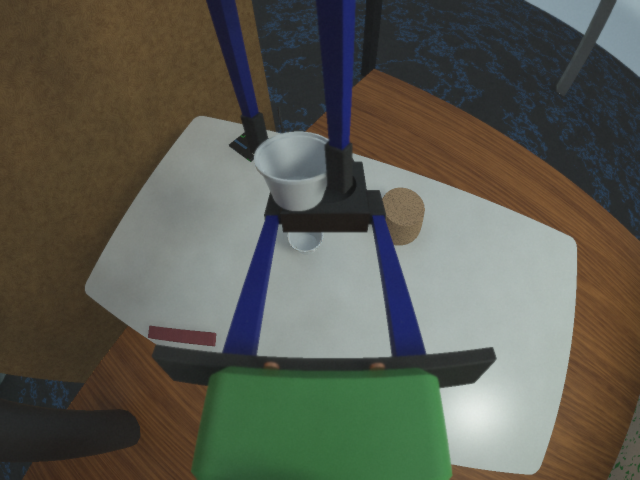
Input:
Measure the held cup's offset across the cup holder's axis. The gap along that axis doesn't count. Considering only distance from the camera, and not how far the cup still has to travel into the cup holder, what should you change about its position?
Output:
Move it farther from the camera

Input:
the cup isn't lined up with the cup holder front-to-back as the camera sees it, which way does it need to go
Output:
back, away from the camera

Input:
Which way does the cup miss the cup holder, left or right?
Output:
left

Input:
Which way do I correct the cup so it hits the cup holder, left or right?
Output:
right
